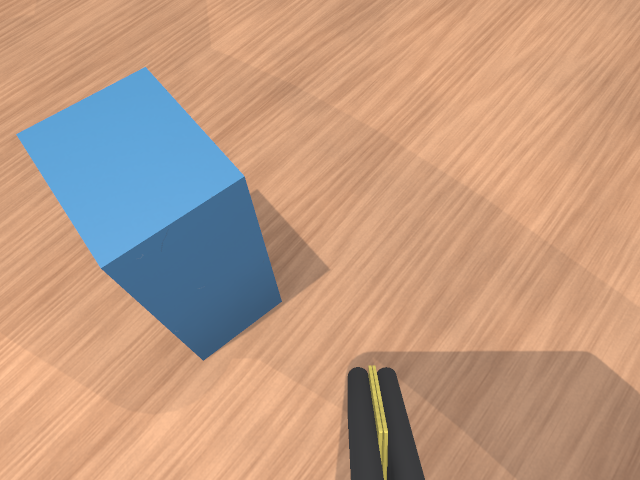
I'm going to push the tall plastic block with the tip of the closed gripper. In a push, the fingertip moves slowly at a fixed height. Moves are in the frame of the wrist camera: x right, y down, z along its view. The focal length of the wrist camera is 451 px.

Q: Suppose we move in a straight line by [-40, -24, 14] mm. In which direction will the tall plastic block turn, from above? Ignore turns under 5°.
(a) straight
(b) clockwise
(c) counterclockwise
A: a
